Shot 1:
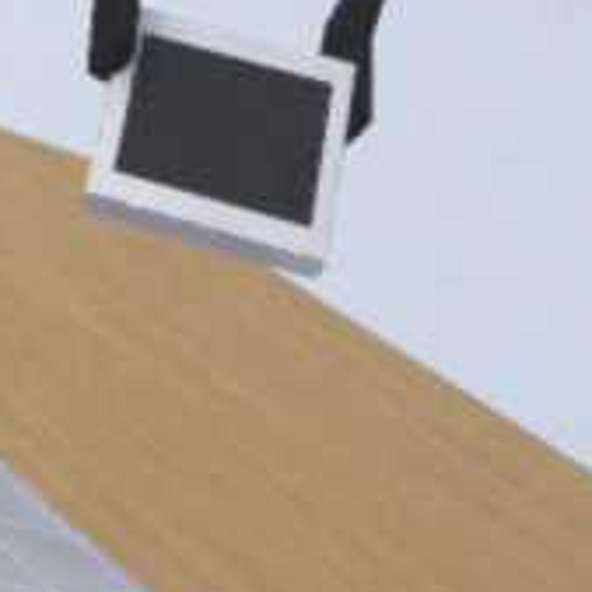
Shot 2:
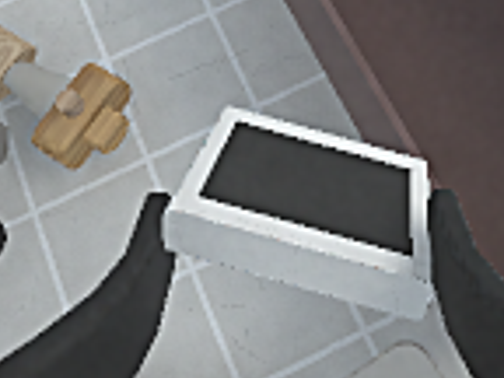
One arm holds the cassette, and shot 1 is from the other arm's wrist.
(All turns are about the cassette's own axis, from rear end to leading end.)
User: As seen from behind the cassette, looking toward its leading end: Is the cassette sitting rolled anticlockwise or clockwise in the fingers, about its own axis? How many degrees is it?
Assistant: Clockwise, 15°
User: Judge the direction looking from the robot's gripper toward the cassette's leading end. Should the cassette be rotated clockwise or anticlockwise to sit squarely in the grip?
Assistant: Anticlockwise
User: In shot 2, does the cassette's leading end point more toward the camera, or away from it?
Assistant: Away
